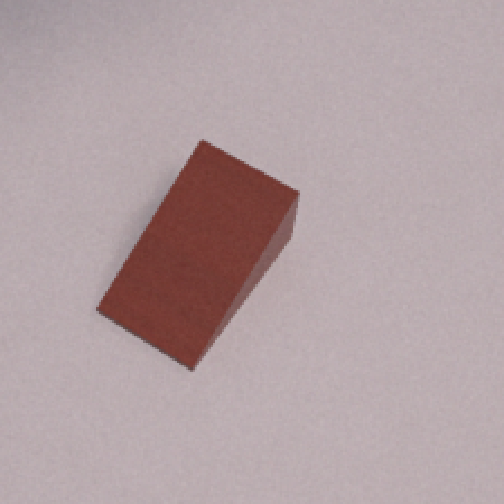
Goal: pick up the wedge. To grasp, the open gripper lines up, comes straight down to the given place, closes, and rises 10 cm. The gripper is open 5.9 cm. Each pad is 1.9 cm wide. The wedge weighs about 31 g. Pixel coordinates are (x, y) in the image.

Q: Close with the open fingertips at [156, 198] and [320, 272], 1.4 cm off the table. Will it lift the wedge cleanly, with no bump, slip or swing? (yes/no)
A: yes
